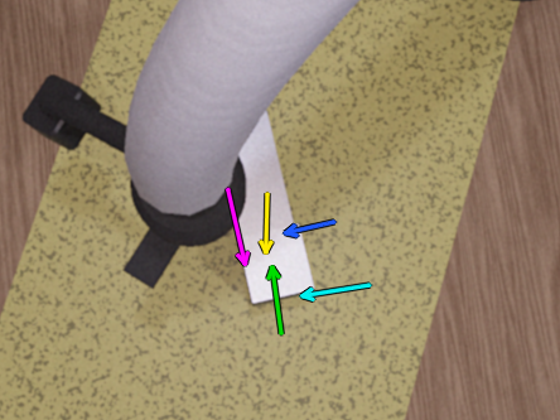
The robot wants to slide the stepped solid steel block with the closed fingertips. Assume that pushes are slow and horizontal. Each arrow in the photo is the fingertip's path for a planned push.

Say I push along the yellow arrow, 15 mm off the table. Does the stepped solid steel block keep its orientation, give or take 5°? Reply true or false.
true
